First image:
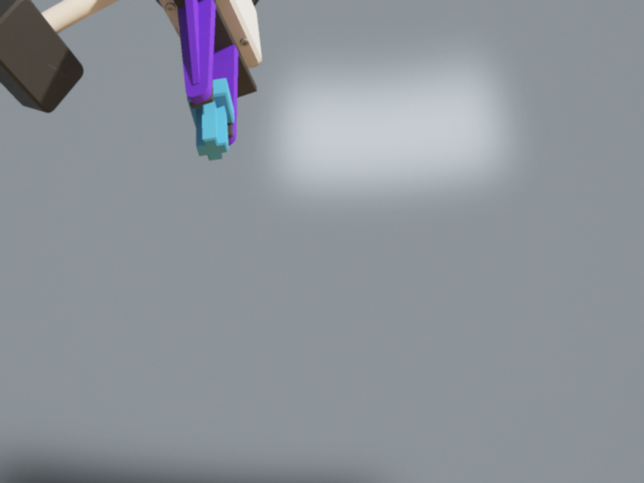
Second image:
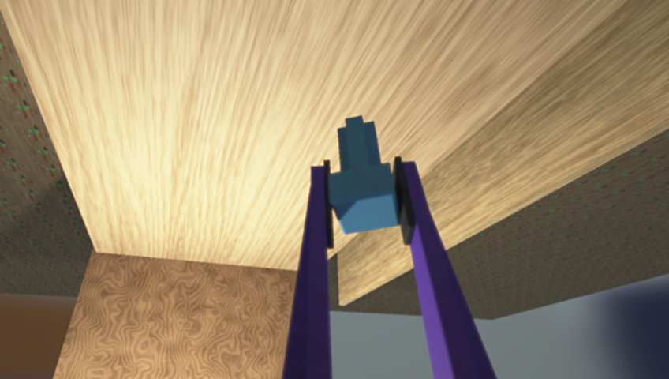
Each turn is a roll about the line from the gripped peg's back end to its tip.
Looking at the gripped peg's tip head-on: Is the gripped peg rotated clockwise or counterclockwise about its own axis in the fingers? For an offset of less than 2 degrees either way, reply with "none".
clockwise
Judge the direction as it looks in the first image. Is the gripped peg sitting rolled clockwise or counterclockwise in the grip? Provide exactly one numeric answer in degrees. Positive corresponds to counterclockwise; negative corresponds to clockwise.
-12
